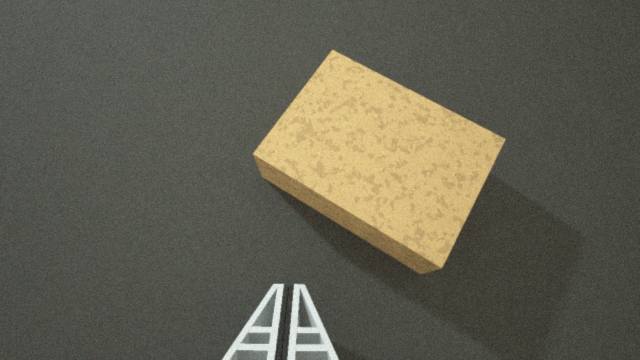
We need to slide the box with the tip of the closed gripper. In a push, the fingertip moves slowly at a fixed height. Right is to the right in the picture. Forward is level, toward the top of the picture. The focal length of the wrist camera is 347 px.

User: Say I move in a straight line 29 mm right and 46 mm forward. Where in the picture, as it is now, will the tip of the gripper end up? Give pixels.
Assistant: (359, 184)

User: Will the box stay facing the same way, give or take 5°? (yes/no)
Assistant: yes

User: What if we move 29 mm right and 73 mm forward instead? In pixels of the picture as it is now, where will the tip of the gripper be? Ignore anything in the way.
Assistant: (357, 127)

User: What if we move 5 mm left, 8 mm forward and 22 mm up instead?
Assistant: (270, 270)

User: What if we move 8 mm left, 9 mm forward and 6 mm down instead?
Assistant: (272, 273)
